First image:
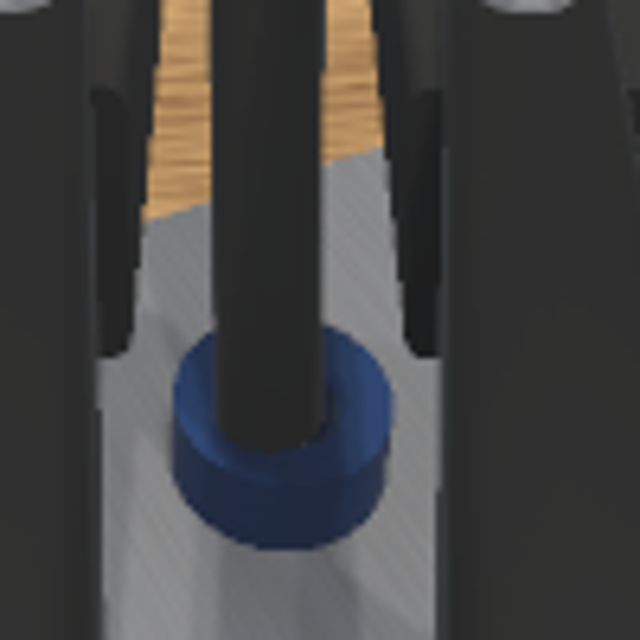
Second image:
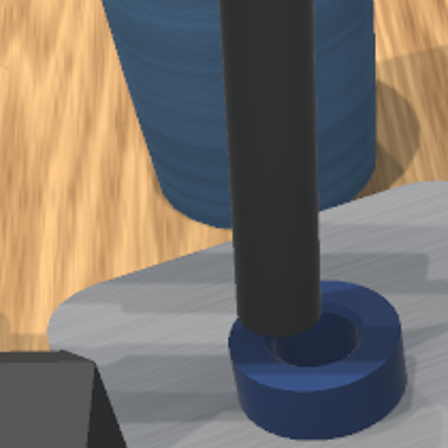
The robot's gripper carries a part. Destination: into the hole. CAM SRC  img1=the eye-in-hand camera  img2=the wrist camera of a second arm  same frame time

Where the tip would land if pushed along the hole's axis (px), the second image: [281, 326]
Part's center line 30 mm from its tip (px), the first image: [267, 82]
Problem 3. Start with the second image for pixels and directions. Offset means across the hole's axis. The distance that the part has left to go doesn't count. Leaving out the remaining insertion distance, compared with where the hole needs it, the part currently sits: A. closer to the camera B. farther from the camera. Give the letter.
B
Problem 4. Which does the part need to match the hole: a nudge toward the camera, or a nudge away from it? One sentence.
It needs a nudge toward the camera.
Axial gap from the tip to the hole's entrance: 1.8 mm
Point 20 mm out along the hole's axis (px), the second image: [289, 173]
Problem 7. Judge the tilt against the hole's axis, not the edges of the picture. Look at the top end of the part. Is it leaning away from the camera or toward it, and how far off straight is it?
Away from the camera, 3 degrees
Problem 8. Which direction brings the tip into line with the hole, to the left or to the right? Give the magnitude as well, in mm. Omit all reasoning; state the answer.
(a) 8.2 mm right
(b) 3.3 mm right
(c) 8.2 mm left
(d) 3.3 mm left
b
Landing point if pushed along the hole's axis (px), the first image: [267, 430]
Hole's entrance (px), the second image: [314, 334]
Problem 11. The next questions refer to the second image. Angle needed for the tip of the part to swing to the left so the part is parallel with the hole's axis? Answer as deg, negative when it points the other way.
-6
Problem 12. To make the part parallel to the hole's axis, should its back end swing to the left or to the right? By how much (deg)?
Left, 6°
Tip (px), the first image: [268, 413]
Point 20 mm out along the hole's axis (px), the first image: [300, 200]
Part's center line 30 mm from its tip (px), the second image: [268, 48]
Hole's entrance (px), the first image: [283, 395]
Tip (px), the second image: [279, 312]
